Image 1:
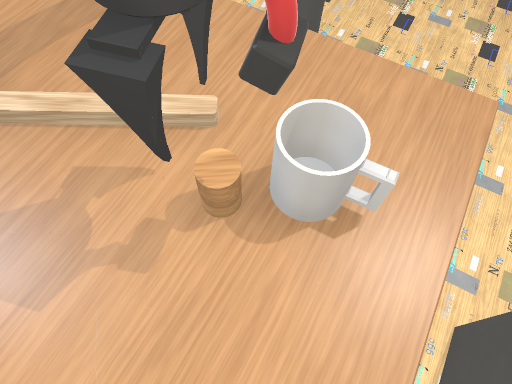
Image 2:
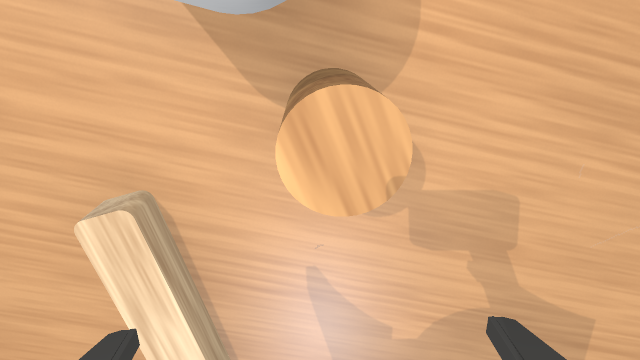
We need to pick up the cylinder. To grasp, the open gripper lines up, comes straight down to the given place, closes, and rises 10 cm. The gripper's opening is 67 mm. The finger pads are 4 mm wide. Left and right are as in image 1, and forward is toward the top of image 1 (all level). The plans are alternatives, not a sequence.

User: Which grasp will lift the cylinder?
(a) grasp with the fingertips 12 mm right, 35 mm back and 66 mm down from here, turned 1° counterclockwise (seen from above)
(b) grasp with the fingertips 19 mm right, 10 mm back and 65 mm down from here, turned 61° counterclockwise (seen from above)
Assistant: (b)

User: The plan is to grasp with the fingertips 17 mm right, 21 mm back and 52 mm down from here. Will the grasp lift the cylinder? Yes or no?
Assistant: Yes

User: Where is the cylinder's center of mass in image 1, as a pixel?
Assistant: [219, 184]

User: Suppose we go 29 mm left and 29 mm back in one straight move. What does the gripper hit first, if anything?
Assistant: Nothing

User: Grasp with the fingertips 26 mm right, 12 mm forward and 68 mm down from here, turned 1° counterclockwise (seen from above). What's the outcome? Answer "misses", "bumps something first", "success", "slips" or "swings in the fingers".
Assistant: bumps something first

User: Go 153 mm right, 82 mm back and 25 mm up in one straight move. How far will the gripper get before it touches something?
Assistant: All the way

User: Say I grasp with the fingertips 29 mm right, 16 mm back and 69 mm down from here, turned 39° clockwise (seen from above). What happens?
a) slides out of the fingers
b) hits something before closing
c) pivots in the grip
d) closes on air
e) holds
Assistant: b
